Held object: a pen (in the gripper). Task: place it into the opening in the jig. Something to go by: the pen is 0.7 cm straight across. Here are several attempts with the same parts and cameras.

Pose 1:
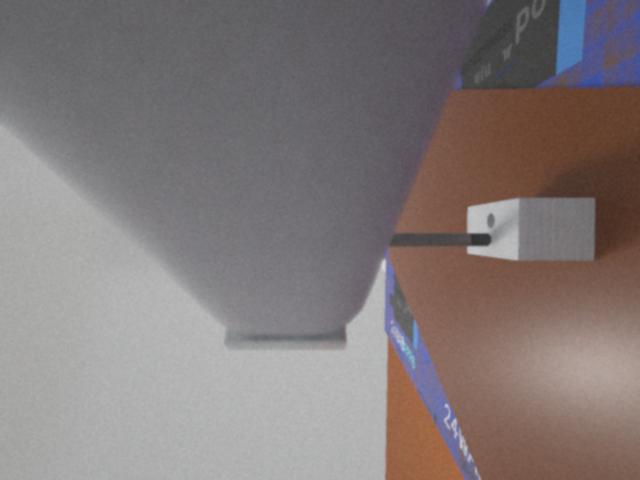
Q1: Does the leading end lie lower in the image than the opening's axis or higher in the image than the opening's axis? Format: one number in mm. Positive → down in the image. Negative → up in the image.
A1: 9.8
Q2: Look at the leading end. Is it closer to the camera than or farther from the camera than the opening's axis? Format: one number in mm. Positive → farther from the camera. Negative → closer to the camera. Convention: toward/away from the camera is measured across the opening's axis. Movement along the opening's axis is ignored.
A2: 0.4
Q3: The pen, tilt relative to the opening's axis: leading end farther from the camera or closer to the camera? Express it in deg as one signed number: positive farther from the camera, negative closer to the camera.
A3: 6
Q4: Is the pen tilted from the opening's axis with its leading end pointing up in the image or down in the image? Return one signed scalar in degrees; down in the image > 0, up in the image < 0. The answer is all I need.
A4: 0
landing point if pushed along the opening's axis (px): (490, 239)

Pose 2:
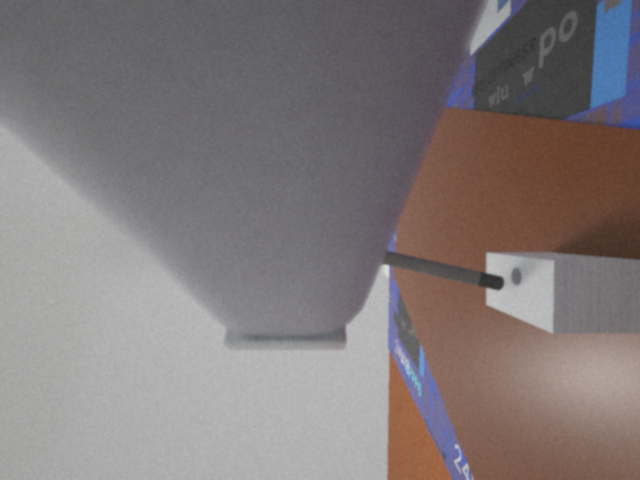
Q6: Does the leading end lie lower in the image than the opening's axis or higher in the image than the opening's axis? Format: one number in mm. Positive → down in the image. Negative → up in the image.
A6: 3.4
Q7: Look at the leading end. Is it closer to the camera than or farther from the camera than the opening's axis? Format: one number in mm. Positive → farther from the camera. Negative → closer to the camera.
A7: 6.1
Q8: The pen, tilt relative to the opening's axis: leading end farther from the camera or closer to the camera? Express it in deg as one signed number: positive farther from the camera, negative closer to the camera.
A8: -3
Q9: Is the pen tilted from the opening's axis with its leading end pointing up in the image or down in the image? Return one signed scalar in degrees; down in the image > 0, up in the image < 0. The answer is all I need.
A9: 13
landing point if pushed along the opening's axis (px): (509, 283)

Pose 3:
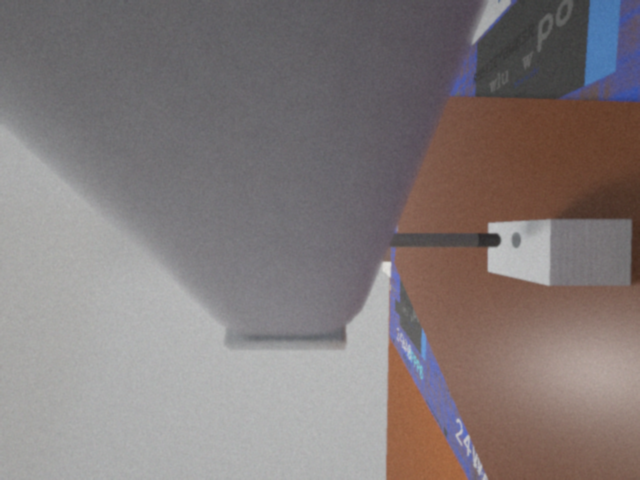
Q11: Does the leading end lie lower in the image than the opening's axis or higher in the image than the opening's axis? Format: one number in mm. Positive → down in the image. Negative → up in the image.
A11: 0.0
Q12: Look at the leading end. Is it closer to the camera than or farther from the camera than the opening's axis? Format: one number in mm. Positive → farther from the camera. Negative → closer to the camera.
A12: 0.0
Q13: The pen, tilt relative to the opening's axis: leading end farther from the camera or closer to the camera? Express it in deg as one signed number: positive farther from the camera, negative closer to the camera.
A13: 0
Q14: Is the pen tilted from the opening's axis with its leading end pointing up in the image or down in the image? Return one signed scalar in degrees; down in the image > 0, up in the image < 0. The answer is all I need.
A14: 0
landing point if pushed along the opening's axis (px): (516, 240)

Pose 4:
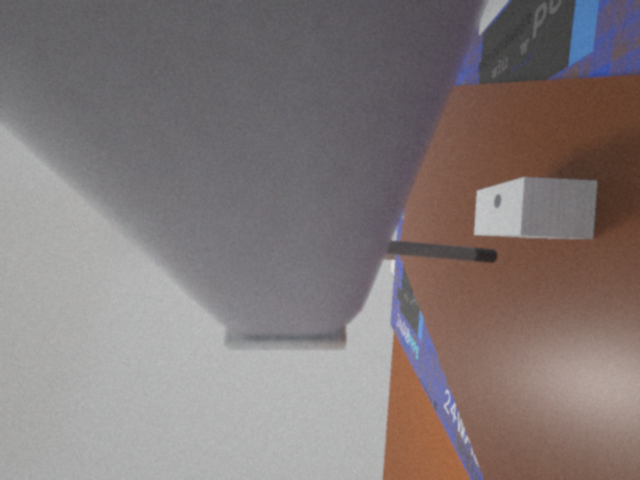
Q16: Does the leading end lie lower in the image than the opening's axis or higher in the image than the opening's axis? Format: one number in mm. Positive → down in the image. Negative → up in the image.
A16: 28.7
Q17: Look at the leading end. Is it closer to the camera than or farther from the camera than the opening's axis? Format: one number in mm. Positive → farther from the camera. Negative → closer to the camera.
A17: -18.0
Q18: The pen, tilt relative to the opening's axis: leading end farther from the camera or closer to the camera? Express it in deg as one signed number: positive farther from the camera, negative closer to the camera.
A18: 4
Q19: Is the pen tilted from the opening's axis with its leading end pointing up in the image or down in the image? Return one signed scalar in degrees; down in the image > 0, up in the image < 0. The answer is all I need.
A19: 2
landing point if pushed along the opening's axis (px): (510, 257)

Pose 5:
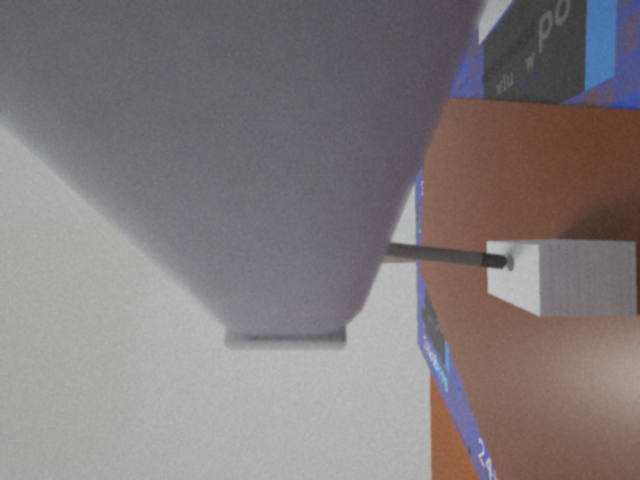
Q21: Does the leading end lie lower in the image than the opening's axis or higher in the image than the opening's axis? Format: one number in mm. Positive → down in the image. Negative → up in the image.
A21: -0.3
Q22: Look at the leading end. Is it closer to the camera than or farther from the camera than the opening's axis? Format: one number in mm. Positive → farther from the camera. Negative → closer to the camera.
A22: 5.1
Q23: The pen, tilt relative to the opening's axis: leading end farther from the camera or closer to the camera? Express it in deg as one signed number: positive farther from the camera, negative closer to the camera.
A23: 3
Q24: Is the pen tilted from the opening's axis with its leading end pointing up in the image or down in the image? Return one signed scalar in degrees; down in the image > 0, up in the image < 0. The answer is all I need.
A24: 8
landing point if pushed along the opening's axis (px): (505, 262)
